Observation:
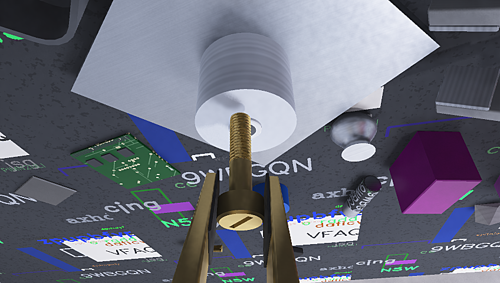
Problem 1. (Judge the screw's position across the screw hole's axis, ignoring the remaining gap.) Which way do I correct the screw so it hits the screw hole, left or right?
right

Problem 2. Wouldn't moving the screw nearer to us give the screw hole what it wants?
No

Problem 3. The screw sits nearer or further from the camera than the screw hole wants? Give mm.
Nearer, 13.0 mm.

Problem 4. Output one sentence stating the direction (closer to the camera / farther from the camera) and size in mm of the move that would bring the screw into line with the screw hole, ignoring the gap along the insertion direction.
Move it 13.0 mm farther from the camera.
